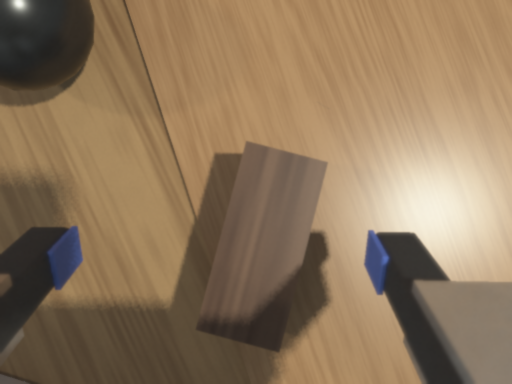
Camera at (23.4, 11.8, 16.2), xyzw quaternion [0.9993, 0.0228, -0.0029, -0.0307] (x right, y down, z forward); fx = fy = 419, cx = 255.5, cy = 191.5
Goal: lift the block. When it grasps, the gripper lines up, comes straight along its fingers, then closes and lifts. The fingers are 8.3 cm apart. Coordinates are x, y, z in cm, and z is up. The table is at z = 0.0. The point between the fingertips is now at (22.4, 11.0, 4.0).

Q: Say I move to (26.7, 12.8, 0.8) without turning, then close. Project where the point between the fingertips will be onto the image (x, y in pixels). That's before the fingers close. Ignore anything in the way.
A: (346, 194)

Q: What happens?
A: A finger hits the block on the way in.

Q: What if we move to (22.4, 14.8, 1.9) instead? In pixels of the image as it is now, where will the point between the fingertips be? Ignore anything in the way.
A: (233, 130)

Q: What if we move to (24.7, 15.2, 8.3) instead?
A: (331, 48)
